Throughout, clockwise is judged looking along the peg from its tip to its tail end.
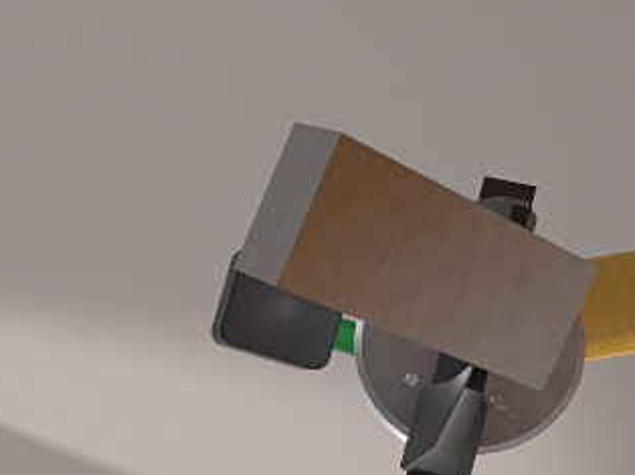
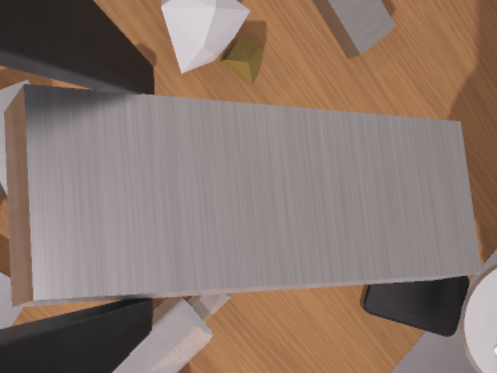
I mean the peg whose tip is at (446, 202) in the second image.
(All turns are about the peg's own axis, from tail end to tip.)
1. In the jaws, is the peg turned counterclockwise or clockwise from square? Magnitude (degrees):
11° clockwise
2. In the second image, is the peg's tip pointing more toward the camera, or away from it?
Away
